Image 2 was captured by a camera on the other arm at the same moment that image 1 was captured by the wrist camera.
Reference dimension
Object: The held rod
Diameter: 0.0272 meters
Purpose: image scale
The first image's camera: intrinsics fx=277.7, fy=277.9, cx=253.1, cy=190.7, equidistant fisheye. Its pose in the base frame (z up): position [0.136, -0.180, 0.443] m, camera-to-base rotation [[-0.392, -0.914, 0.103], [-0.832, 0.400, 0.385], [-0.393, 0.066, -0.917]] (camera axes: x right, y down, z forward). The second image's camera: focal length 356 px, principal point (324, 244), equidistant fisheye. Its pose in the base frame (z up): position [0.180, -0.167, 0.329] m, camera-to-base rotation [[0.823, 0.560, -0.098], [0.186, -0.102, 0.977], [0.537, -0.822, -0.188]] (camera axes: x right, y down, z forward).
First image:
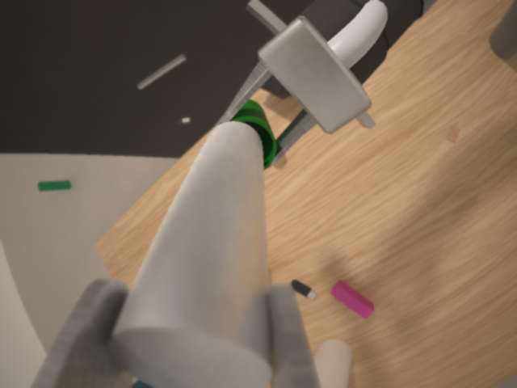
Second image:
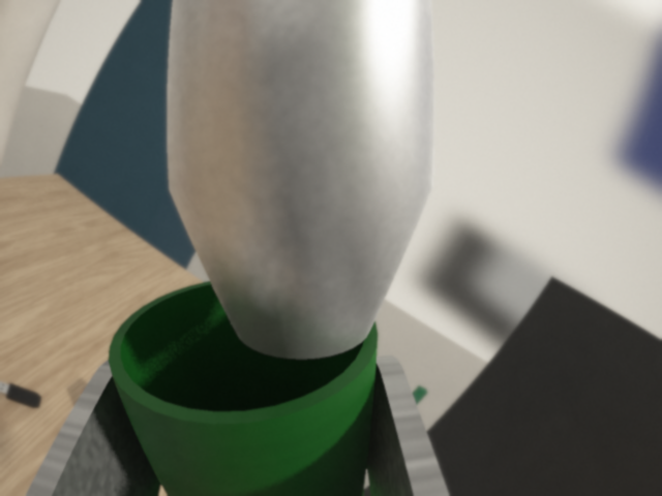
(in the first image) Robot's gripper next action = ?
Swing the held rod's rear end 2.7° right, pivoting on its tip. Shift the held rod 5 mm right and 5 mm farther from the camera. Then slide it straight in.
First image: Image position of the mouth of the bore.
(246, 148)
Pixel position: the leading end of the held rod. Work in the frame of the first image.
(236, 138)
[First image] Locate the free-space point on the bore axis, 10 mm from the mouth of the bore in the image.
(246, 154)
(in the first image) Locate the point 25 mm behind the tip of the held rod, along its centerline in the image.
(232, 155)
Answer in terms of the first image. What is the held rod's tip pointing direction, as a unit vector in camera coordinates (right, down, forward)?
[0.01, -0.47, 0.88]
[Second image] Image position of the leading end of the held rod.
(302, 322)
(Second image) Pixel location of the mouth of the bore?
(240, 326)
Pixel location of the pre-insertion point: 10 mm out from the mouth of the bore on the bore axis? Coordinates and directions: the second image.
(231, 247)
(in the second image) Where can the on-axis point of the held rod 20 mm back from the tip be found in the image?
(300, 146)
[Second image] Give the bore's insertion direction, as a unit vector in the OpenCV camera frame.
[0.01, 0.96, 0.30]
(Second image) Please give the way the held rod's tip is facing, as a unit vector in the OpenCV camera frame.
[0.00, 0.97, 0.25]
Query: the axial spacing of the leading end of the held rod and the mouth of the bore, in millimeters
1
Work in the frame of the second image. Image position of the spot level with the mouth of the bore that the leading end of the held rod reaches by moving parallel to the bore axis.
(303, 327)
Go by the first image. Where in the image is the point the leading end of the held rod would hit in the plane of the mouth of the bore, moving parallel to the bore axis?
(236, 138)
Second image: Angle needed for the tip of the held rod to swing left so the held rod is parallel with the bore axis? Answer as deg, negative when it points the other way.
-1.4
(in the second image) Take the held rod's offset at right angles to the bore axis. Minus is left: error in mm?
7 mm
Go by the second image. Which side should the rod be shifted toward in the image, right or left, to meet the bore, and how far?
Left, 7 mm
